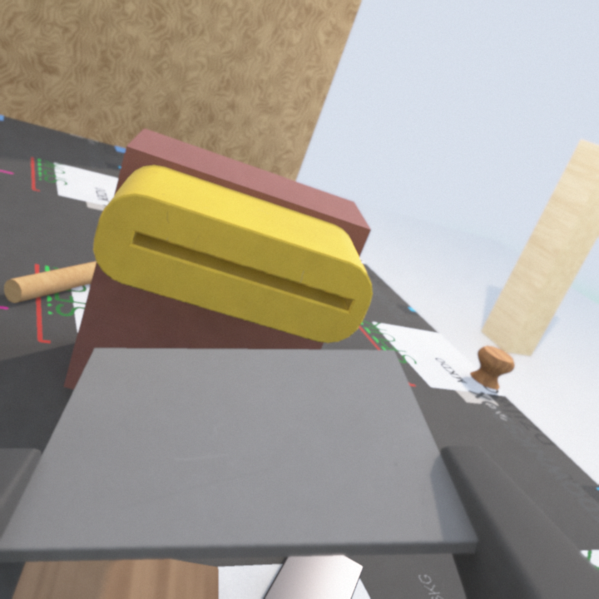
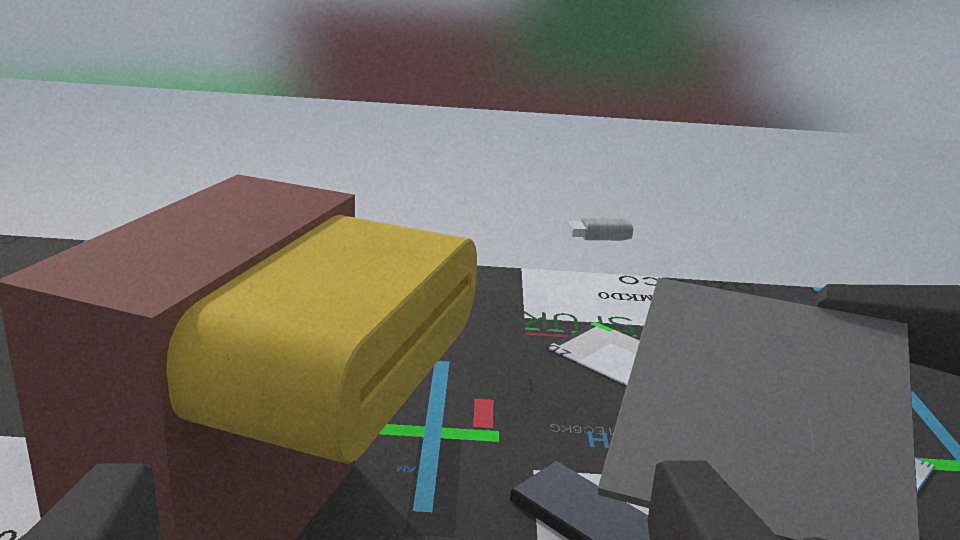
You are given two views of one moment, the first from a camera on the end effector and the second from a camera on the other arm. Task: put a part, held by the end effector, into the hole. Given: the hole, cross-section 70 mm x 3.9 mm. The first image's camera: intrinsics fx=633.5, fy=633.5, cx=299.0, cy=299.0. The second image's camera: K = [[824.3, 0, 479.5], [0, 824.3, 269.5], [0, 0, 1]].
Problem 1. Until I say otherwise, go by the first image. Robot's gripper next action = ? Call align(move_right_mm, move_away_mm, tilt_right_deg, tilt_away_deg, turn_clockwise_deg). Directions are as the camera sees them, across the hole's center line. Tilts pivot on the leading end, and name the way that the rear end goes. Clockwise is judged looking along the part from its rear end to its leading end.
align(-0.4, 0.2, 0, 0, 18)
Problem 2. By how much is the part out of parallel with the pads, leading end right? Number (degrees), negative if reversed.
0
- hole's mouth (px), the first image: (245, 273)
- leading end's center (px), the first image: (247, 353)
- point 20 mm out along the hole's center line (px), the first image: (245, 299)
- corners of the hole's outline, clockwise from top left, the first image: (134, 232), (353, 301), (348, 311), (131, 244)
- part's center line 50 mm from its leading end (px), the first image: (245, 502)
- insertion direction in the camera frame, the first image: [-0.08, -0.39, 0.92]
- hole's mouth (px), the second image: (424, 329)
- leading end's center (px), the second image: (631, 372)
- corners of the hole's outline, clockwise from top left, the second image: (471, 272), (470, 284), (361, 406), (361, 390)
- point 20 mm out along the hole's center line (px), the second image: (499, 346)
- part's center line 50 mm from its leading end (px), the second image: (859, 423)
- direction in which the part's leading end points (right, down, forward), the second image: [-0.94, -0.18, 0.28]
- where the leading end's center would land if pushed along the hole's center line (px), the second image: (424, 328)
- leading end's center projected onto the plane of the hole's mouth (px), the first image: (247, 273)
